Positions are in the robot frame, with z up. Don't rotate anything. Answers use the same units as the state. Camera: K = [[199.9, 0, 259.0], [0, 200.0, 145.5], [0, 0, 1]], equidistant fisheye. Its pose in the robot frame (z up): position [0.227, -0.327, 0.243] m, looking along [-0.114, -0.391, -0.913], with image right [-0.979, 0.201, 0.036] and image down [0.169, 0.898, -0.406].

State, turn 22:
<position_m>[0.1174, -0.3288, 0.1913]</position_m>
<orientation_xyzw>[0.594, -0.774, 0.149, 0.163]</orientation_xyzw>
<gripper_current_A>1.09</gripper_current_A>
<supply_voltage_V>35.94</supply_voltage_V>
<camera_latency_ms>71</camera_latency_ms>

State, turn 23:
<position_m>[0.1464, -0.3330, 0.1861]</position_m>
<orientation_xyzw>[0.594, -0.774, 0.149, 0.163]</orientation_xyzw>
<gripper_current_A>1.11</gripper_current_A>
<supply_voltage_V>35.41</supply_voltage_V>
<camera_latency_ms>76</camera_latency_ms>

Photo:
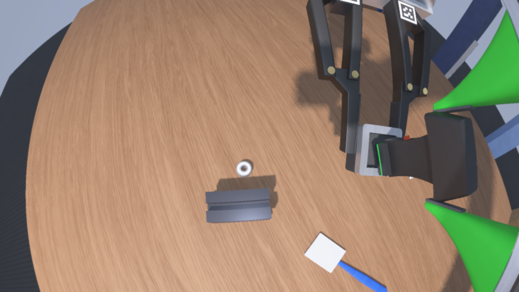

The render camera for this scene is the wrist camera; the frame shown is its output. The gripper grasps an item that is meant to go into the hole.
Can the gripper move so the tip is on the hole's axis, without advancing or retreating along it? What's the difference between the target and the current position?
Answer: [0.0031, -0.0039, 0.0011]
